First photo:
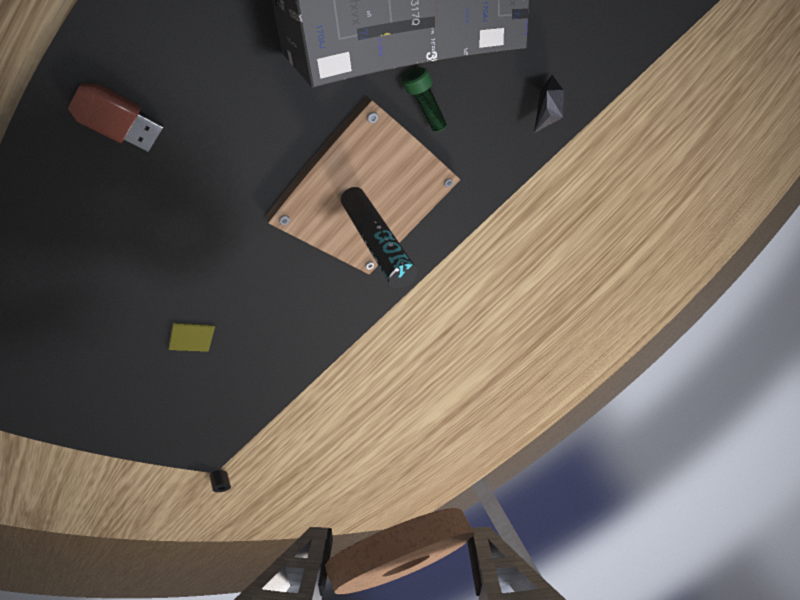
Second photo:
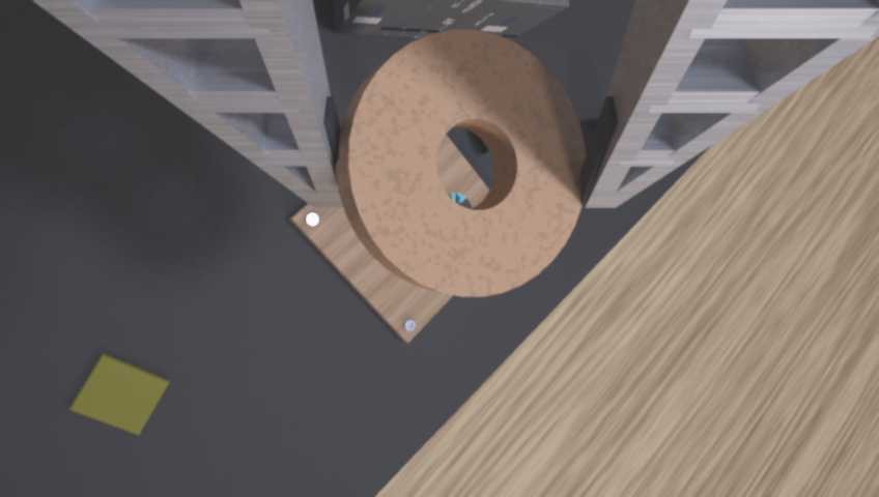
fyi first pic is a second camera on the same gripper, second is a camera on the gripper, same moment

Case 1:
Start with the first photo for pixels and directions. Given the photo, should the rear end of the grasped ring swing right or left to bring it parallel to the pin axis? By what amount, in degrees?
0.0°
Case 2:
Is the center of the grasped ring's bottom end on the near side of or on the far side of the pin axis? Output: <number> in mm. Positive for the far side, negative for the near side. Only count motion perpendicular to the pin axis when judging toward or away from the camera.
-14.1
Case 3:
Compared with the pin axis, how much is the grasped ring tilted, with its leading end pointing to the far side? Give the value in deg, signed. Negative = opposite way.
0.0
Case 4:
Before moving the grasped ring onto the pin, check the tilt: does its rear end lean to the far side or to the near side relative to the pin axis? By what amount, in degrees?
0.0°
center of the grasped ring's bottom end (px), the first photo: [394, 542]
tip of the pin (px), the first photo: [403, 276]
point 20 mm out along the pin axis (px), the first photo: [426, 312]
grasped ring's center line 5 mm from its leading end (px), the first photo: [402, 559]
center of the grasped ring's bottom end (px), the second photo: [456, 169]
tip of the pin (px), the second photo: [455, 212]
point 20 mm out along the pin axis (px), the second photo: [485, 210]
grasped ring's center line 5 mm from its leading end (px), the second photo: [471, 166]
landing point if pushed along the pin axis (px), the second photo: [325, 197]
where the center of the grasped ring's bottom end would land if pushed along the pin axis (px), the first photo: [295, 302]
